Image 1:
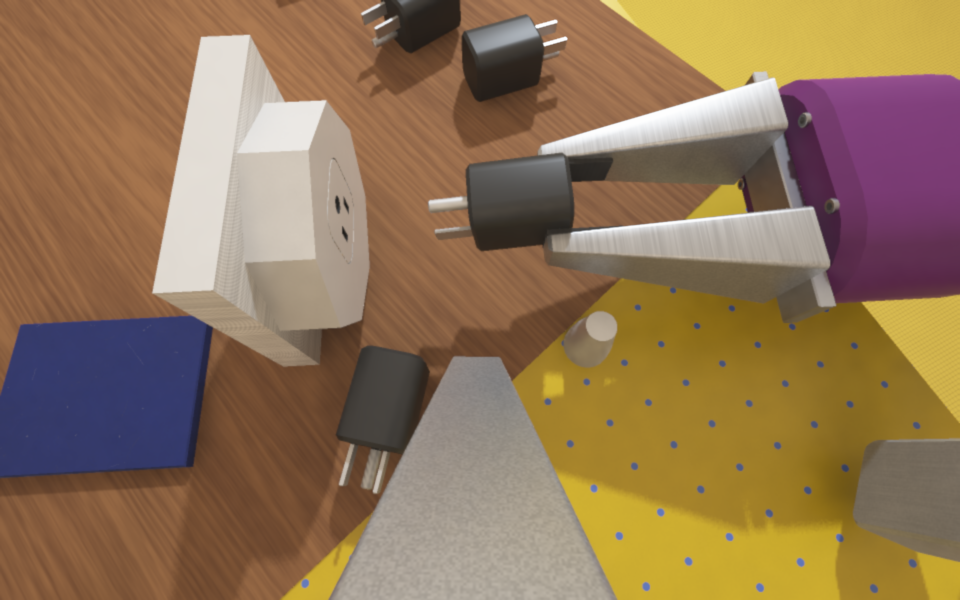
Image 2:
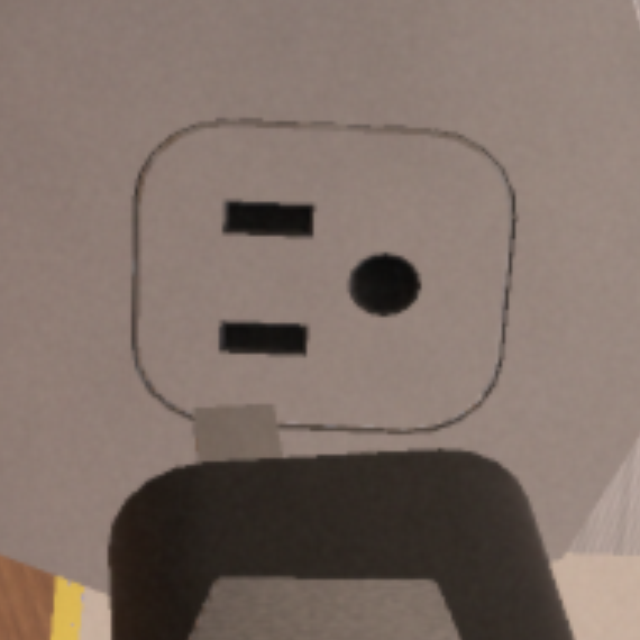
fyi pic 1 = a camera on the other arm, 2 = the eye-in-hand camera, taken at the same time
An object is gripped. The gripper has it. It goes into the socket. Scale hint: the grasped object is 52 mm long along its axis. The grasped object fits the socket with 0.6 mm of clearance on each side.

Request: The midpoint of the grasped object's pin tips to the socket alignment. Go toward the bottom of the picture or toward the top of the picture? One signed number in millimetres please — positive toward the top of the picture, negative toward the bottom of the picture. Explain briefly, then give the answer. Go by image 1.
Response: Leading end at (432, 214), socket at (342, 212)
Gap along the axis ≈ 34.0 mm
Pushed straight in, it lands at (343, 218)
Its miss has a component of 5.8 px toward the bottom of the picture
Scale that way ≈ 2.69 px/mm
Offset = 5.8 / 2.69 = 2.2 mm
Answer: 2.2

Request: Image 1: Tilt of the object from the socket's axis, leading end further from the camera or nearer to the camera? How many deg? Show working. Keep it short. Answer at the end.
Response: Leading end at (432, 214)
50 mm back along its center line: (564, 199)
If it were straight, that would be at (562, 207)
The difference has a component of 2.7 px nearer to the camera
At about 0.53 px/mm, that's 2.7 / 0.53 = 5.1 mm
Its rear end leans asin(5.1 / 50) = 6° that way, so its leading end points further from the camera
Answer: further, 6 degrees

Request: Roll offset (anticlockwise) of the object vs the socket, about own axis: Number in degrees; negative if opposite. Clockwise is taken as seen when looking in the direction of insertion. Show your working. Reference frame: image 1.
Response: Across its leading end, its midline runs from (431, 197) to (433, 231)
Matched to the socket, that would run from (432, 198) to (432, 230)
So it's rolled about 2° anticlockwise
Answer: 2

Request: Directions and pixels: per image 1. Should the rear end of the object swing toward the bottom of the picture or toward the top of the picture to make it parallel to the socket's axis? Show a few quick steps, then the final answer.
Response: Leading end at (432, 214)
50 mm back along its center line: (564, 199)
If it were straight, that would be at (562, 207)
The difference has a component of 8.6 px toward the top of the picture
At about 2.7 px/mm, that's 8.6 / 2.7 = 3.2 mm
Its rear end leans asin(3.2 / 50) = 4° that way, so its leading end points toward the bottom of the picture
Answer: down
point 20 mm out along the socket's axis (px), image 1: (395, 210)
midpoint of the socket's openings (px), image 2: (321, 282)
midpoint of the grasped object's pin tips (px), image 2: (298, 475)
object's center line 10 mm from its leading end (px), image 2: (311, 550)
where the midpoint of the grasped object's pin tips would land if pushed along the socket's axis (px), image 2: (304, 266)
